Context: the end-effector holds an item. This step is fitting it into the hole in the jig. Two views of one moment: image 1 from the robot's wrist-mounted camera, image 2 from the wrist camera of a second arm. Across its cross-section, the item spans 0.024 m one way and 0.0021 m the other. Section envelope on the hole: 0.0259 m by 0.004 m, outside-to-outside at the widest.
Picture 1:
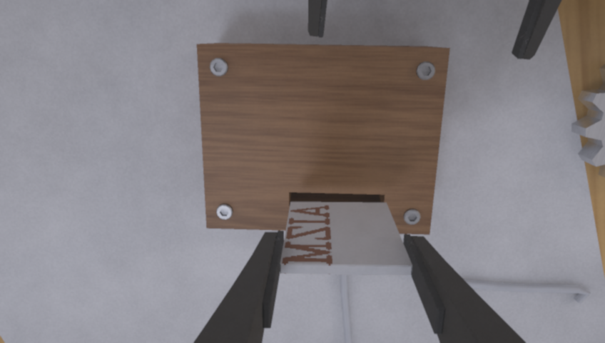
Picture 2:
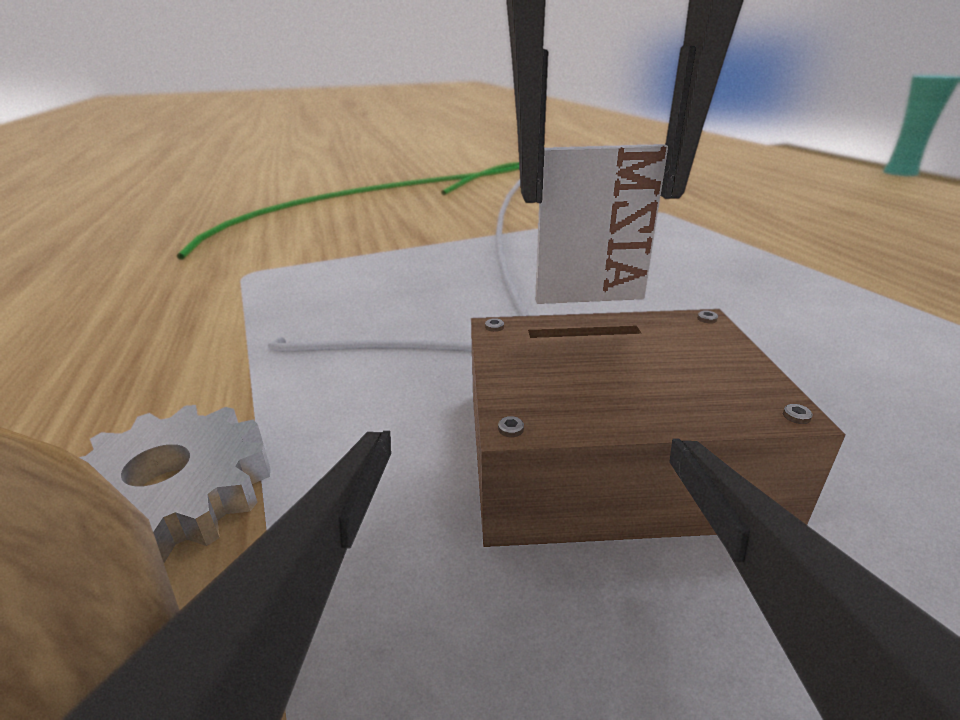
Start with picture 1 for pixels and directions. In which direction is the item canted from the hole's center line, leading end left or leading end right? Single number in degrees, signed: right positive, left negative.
0
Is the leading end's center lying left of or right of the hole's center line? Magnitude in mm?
right, 0.3 mm
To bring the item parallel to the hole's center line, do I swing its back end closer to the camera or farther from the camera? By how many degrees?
0°
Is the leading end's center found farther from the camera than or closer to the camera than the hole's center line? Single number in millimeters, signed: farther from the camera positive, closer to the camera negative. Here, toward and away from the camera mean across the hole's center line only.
-1.9
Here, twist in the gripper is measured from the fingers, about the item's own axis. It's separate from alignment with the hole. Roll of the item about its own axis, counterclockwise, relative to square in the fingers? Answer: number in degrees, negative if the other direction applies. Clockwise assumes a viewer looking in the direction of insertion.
1
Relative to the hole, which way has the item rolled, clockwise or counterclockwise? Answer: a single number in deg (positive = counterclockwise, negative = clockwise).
1
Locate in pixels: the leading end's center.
[338, 205]
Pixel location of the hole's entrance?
[336, 200]
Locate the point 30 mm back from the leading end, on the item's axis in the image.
[345, 264]
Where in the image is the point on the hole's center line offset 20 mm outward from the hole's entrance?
[339, 231]
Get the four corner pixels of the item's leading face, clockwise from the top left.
[290, 201], [386, 202], [385, 210], [290, 209]
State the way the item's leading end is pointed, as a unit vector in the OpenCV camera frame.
[0.03, -0.29, 0.96]
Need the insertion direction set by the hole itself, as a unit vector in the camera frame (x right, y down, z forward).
[0.03, -0.29, 0.96]
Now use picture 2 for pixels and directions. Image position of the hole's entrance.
[584, 331]
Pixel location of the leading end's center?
[589, 300]
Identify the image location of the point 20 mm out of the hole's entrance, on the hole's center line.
[592, 248]
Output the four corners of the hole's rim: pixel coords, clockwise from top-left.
[527, 329], [636, 325], [642, 333], [530, 338]
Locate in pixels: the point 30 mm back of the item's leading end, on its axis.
[603, 157]
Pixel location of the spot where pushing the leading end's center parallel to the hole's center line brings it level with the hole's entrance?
[586, 335]
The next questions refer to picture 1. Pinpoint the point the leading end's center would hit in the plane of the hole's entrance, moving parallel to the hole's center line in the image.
[336, 193]
